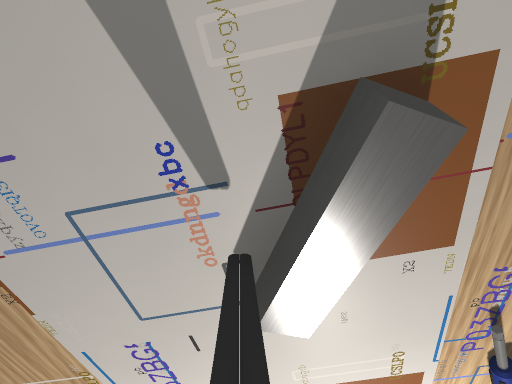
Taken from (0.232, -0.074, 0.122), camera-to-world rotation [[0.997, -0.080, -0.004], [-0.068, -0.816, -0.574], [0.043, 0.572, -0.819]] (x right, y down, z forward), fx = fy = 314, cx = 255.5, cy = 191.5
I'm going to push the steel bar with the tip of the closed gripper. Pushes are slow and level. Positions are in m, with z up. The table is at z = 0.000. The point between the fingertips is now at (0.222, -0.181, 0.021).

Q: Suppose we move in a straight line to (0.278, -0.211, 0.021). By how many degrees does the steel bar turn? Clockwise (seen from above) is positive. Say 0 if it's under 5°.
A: -35

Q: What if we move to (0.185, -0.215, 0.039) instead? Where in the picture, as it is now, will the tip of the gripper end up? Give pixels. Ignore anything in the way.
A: (169, 342)

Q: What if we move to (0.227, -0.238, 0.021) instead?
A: (259, 326)
